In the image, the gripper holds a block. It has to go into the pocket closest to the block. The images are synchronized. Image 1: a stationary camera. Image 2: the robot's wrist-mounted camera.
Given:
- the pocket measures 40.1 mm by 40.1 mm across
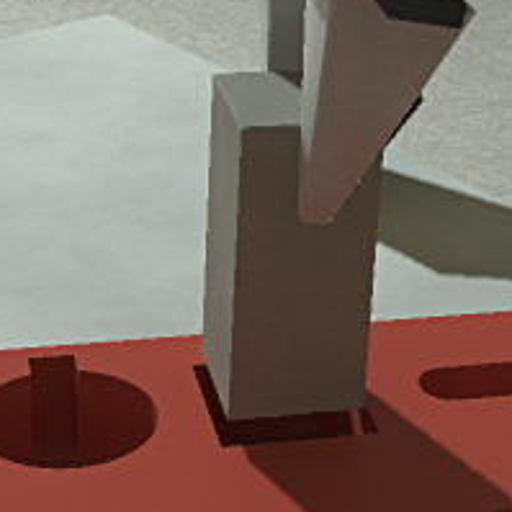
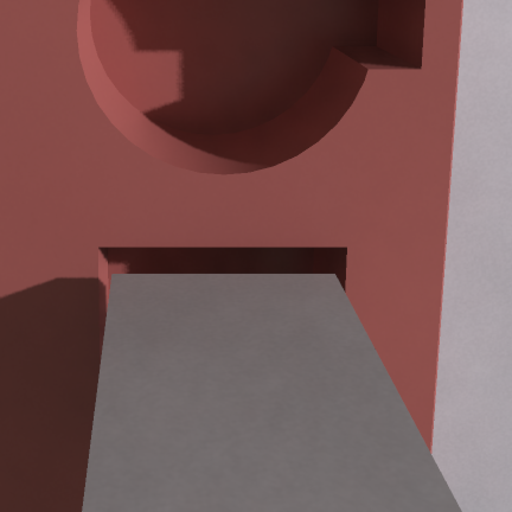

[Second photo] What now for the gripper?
It's lined up and straight, so guide it straight in.

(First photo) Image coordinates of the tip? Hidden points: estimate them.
[281, 380]

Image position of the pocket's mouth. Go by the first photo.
[283, 398]

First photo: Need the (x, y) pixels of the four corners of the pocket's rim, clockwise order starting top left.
[191, 365], [340, 353], [379, 432], [221, 447]

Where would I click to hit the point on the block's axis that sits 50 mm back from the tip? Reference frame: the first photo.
[291, 203]

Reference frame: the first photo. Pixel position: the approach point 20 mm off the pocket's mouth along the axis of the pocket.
[287, 329]

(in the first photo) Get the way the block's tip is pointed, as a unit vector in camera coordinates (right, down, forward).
[-0.09, 0.92, 0.38]

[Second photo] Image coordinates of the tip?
[221, 374]

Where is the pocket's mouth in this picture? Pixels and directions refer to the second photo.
[220, 361]

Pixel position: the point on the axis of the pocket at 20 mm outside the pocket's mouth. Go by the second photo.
[232, 436]

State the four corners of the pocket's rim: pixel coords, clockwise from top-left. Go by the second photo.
[98, 247], [347, 247], [336, 470], [101, 470]

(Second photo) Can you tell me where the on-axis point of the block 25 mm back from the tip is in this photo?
[237, 479]

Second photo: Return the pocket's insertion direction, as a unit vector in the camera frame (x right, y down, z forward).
[0.00, -0.18, 0.98]

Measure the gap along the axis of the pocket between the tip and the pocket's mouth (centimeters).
0.6 cm

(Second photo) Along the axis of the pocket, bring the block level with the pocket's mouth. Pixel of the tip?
[218, 356]

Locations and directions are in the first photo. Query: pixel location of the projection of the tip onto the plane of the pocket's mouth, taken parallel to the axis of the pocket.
[280, 399]
